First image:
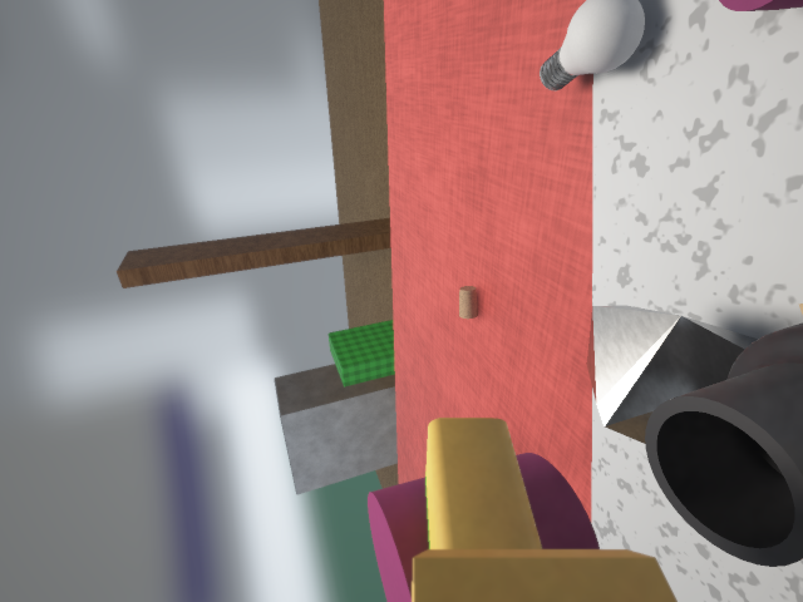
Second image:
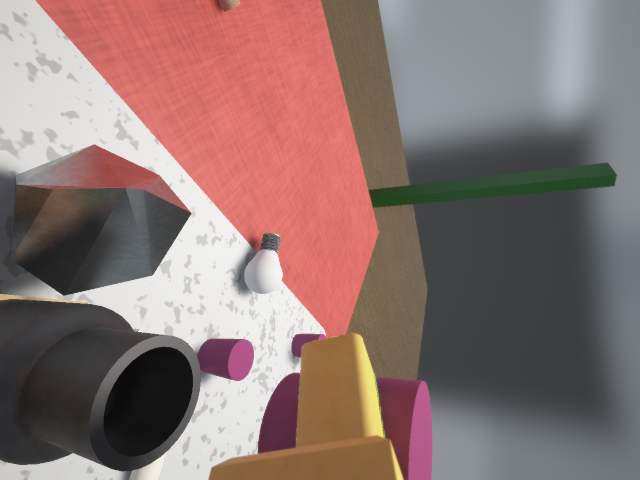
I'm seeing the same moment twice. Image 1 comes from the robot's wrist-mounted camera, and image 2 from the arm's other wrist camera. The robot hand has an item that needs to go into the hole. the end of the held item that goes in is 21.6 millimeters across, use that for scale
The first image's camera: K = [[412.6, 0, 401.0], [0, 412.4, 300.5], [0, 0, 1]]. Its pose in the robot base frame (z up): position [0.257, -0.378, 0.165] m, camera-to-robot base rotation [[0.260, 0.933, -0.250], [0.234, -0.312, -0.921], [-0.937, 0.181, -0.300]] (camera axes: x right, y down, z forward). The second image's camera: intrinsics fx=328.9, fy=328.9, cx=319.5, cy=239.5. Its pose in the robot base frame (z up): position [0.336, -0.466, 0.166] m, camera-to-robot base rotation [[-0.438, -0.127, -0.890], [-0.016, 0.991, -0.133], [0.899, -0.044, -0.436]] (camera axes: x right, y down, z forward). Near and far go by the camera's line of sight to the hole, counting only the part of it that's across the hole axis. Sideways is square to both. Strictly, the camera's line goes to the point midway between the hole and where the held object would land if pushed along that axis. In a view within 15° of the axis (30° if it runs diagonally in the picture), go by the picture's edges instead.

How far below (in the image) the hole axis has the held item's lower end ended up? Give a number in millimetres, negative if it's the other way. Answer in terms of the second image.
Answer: -0.7
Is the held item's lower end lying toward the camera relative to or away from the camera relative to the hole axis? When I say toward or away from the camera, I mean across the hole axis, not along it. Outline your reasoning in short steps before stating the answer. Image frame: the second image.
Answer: The second image: leading end at [288, 426], hole at [154, 398]
The first image: leading end at [551, 519], hole at [715, 476]
Let g be the gap along the axis, d the offset away from the second image's camera, and s the offset downward in the second image
s ≈ -0.7 mm
In the second image it looks 24.8 mm out along the axis: 0.67 g + 0.75 d = 24.8
In the first image it looks 21.9 mm out along the axis: 0.71 g - 0.51 d - 0.48 s = 21.9
Solving: g = 33.0 mm, d = 3.6 mm
Answer: away
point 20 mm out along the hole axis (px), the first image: [625, 515]
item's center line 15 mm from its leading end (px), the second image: [363, 444]
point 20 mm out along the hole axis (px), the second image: [222, 415]
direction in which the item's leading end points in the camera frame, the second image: [-0.90, 0.04, 0.44]
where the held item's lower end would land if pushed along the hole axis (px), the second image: [167, 398]
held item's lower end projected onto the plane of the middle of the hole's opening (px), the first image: [711, 454]
